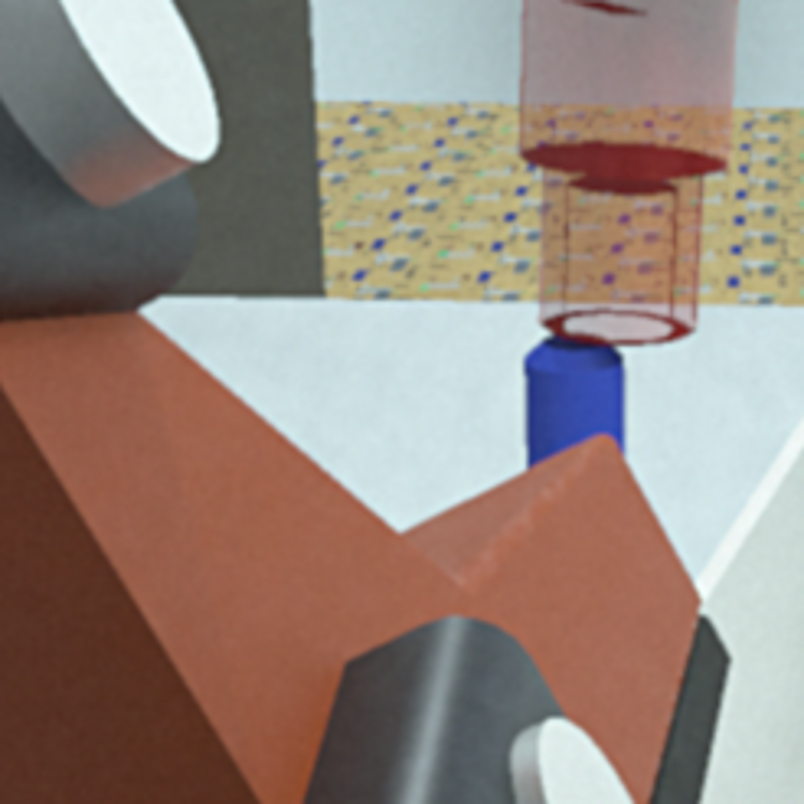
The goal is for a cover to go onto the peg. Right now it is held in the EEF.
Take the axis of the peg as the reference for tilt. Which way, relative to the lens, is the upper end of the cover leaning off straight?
Away from the lens

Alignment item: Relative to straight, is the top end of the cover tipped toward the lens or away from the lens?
The top end is tipped 2.5° away from the lens.

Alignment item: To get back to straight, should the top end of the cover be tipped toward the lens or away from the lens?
The top end should be tipped 2.5° toward the lens.

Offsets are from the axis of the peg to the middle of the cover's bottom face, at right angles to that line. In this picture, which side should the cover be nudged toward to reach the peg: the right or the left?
It should be nudged toward the left.

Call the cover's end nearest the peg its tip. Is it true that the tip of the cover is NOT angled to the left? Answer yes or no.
no

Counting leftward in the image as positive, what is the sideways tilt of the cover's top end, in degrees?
-2.7°

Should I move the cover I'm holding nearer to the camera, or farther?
I should move it nearer.
